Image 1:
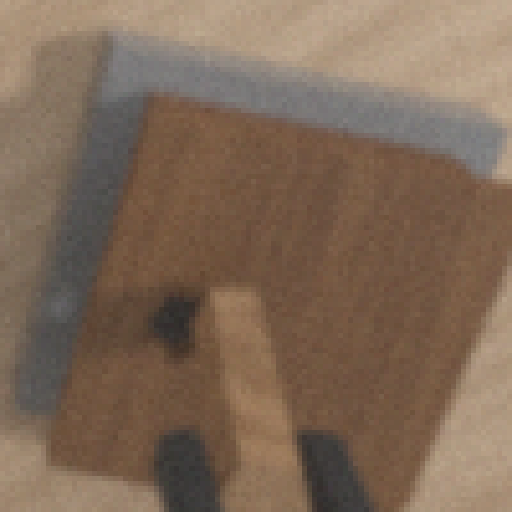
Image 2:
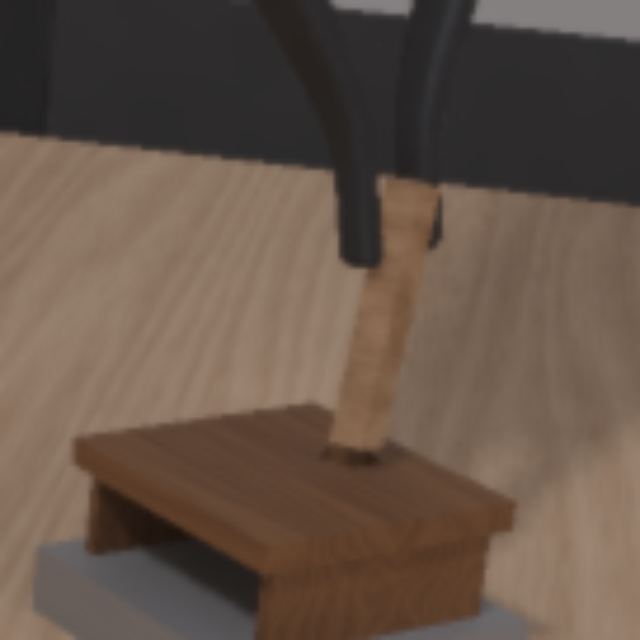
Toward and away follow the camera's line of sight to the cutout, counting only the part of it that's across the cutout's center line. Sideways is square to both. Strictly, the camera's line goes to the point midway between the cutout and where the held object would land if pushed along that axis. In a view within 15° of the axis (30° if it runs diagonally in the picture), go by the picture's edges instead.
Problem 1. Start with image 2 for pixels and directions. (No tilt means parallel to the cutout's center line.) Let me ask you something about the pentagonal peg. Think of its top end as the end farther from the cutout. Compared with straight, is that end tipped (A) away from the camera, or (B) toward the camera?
A

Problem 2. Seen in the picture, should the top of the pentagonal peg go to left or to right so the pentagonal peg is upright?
left

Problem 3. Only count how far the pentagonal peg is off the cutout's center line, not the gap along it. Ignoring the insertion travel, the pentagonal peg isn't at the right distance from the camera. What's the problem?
It's too close to the camera.
